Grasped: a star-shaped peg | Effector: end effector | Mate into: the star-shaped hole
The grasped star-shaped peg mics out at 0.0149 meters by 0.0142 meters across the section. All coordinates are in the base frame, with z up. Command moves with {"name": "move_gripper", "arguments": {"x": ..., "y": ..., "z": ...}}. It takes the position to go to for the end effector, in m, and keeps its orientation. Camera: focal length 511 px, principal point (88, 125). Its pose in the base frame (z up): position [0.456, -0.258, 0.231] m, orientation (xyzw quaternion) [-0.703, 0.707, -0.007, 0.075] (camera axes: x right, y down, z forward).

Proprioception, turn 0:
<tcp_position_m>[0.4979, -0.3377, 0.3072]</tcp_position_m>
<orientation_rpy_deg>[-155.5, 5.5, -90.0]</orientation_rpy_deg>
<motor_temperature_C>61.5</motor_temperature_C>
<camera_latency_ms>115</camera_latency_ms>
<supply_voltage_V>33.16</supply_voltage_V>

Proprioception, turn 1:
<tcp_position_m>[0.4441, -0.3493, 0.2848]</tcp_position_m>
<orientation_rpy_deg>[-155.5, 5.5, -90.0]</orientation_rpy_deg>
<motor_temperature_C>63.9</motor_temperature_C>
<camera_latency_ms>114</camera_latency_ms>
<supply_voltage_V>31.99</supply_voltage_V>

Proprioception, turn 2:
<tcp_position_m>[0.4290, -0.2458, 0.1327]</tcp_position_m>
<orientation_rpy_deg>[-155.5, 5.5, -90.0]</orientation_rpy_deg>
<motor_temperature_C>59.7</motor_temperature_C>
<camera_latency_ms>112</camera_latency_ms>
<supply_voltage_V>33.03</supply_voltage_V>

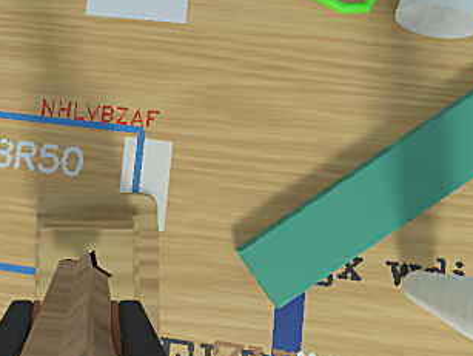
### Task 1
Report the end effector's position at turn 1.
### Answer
[0.4441, -0.3493, 0.2848]

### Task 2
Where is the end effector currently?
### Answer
[0.4290, -0.2458, 0.1327]
